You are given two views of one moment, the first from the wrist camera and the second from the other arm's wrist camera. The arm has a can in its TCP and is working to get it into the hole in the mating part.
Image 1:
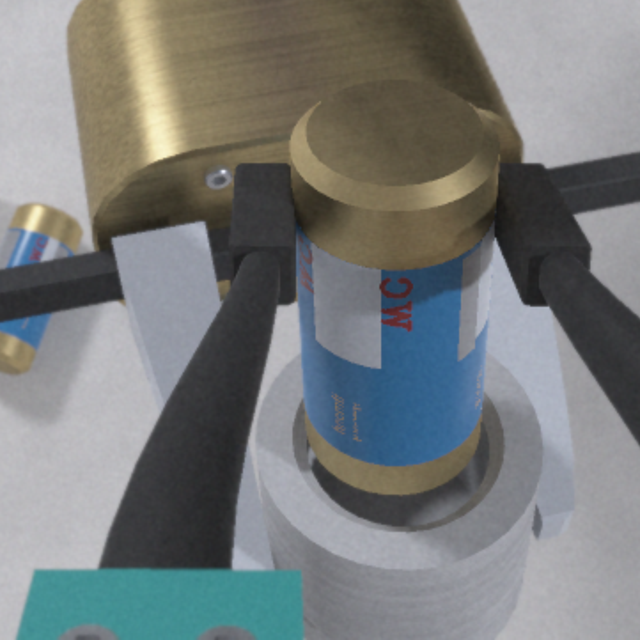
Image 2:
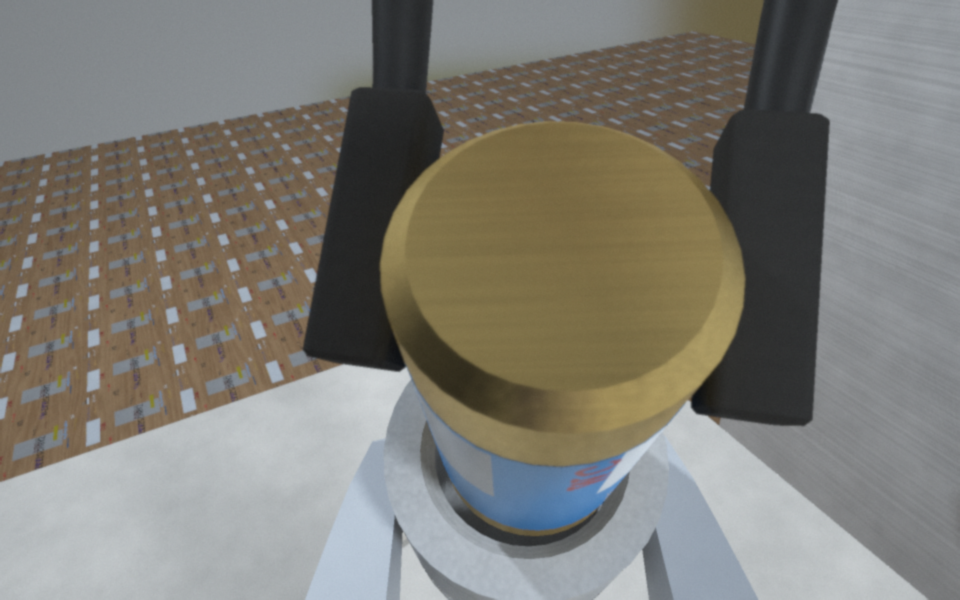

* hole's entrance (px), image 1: [397, 435]
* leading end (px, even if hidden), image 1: [392, 431]
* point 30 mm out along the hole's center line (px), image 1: [401, 302]
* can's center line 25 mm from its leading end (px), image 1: [392, 308]
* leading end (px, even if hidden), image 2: [530, 446]
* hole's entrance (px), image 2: [524, 448]
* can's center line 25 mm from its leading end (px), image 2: [538, 389]
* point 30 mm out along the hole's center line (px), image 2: [536, 352]
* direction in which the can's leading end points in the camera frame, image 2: [0.05, 0.45, 0.89]
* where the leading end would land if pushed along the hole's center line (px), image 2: [529, 449]
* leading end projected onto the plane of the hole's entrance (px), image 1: [392, 435]
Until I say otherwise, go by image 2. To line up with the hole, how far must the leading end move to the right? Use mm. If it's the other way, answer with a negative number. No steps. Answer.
-0.8
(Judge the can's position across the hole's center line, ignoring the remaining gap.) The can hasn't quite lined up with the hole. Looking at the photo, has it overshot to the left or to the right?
It has overshot to the right.
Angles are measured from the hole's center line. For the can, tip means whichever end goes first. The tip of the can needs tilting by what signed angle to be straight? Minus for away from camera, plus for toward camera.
+5.4°
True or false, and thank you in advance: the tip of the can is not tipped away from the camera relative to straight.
False
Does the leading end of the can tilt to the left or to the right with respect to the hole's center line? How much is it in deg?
0.0°
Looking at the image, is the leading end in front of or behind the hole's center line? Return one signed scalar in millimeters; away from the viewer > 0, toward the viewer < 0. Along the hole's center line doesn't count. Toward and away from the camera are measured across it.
0.0
